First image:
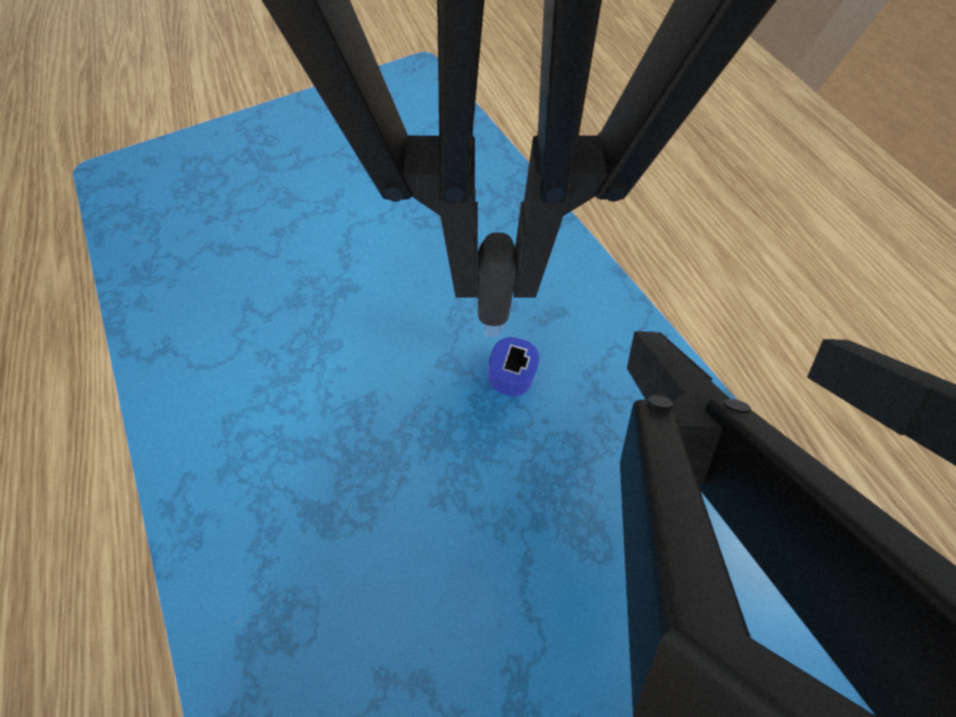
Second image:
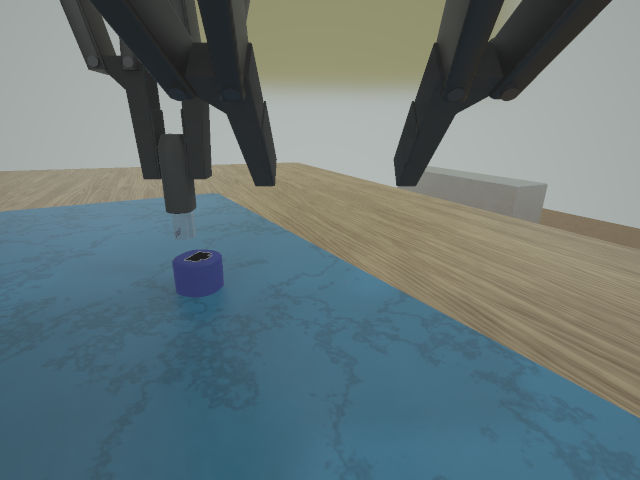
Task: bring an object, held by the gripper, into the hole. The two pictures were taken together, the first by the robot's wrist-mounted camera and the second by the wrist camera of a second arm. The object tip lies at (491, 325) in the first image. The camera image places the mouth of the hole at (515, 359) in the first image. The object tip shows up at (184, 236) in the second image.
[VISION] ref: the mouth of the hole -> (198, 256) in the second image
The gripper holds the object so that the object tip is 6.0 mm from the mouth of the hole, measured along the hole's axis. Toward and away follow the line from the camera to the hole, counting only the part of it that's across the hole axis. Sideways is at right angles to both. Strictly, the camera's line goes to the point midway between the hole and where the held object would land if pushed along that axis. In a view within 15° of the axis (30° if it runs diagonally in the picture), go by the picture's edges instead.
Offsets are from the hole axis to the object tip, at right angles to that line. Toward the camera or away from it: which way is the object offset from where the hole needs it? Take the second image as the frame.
Away
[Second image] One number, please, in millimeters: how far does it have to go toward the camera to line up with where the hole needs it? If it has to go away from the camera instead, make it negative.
+16.9 mm
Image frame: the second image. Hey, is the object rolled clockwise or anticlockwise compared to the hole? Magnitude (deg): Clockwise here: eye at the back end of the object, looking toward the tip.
18° anticlockwise
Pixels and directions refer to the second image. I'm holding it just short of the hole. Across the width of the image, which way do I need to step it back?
To the right.
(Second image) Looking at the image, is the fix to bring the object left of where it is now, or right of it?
The fix is to bring it right.
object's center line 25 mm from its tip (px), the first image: (494, 295)
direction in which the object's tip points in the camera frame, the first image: [-0.01, 0.40, 0.92]
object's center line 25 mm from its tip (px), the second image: (179, 191)
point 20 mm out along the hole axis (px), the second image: (194, 218)
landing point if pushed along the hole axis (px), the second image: (186, 247)
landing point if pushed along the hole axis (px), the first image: (491, 331)
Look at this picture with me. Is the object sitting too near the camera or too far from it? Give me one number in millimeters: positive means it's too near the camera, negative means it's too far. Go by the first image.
-12.4 mm
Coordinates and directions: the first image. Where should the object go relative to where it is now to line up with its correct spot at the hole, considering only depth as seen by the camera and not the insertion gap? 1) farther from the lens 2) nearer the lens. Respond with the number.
2
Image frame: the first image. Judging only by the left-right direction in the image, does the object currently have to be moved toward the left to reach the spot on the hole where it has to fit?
No
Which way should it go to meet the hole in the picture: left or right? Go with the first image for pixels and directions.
Right
